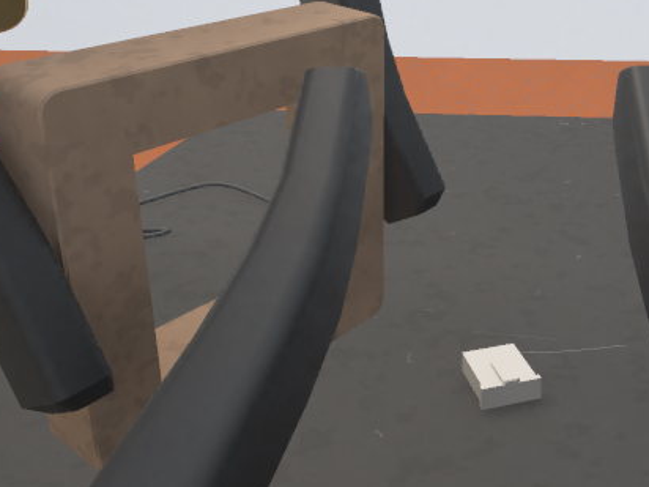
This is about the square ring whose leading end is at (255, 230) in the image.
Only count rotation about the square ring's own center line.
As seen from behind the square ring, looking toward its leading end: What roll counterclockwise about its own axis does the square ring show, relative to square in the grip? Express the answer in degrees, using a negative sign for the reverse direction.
2
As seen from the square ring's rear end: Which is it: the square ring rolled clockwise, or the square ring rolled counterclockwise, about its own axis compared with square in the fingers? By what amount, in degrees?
Counterclockwise, 2°
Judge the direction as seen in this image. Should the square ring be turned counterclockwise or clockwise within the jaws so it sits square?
Counterclockwise
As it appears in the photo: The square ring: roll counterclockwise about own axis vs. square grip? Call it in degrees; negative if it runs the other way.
-2
